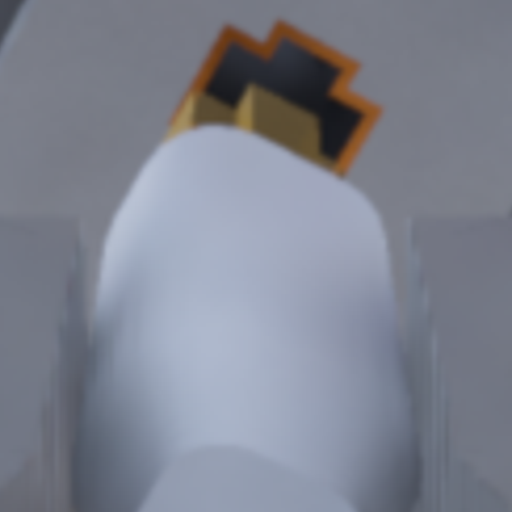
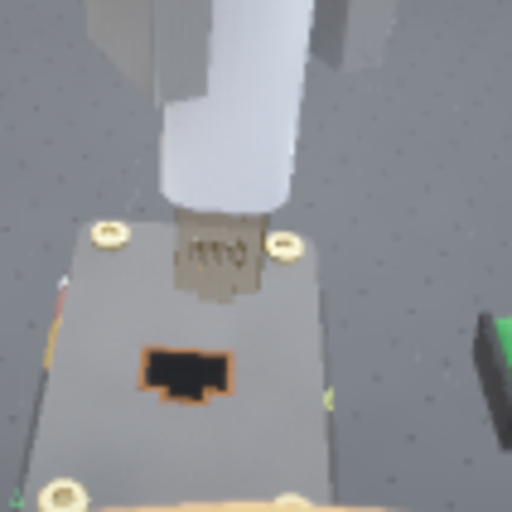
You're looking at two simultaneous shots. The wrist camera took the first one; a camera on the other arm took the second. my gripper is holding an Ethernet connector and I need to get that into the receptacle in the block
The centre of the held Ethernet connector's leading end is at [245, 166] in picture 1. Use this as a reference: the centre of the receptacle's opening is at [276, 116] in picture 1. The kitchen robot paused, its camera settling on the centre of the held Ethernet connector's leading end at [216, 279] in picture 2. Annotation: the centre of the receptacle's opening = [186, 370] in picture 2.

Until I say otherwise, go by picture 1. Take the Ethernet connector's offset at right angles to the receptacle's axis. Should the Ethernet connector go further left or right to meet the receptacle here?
right

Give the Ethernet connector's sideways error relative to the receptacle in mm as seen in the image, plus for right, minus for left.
-3 mm

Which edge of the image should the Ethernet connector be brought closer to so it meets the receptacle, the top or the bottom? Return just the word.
bottom

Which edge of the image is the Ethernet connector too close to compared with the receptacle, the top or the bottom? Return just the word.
top

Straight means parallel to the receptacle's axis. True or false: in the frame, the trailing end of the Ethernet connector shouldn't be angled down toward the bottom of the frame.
True

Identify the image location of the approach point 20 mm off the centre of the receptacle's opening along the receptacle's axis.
[295, 185]

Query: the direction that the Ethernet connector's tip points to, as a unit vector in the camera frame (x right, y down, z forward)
[0.00, -0.36, 0.93]

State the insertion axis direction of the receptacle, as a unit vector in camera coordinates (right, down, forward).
[-0.05, -0.28, 0.96]

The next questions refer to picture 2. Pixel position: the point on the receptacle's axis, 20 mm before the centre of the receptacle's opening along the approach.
[193, 269]

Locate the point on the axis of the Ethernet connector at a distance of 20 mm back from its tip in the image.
[227, 151]

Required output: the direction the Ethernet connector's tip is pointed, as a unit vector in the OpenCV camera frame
[-0.07, 0.80, 0.60]

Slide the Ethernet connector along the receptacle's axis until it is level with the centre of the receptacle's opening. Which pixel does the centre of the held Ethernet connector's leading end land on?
[208, 367]

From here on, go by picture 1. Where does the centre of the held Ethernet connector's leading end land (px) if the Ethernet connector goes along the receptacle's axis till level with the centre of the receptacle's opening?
[234, 106]

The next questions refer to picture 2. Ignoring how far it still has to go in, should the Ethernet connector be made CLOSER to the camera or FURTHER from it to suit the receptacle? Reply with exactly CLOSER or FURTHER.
CLOSER

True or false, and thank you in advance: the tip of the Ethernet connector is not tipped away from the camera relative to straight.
True

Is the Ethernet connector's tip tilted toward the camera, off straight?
Yes.
